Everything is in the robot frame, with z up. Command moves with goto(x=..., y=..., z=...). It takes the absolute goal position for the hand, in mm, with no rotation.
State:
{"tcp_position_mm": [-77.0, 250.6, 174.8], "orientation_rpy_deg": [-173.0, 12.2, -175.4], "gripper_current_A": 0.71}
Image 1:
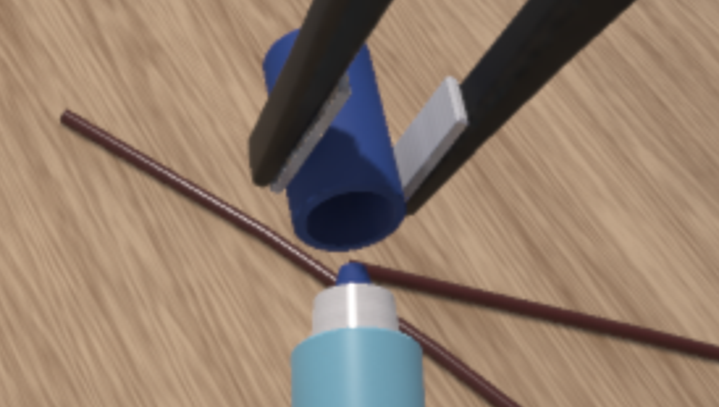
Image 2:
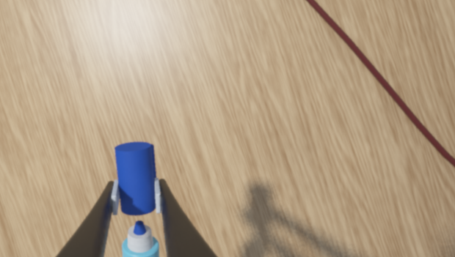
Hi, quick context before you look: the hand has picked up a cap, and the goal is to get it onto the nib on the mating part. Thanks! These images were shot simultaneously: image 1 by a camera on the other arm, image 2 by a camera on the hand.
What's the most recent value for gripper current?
0.71 A
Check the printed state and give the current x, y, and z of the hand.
[-77.0, 250.6, 174.8]
